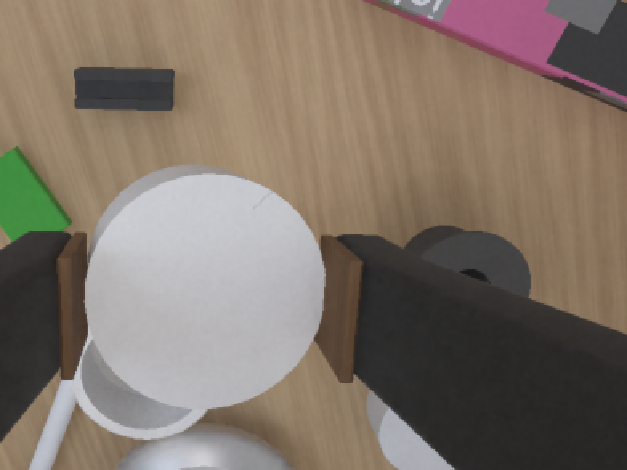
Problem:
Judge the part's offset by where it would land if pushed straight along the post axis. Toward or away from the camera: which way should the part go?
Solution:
Away from the camera

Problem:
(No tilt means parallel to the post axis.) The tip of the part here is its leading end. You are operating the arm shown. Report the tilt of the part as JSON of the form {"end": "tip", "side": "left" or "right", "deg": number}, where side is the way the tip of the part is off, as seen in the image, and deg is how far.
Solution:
{"end": "tip", "side": "left", "deg": 7}

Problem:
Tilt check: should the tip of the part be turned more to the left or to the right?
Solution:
right

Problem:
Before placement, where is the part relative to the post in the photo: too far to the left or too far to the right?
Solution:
It's too far to the right.

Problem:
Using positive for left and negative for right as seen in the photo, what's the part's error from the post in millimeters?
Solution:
-7.1 mm

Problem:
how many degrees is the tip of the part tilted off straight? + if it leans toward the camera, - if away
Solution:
-7°

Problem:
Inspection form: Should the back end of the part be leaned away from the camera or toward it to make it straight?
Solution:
The back end should be leaned 7° away from the camera.
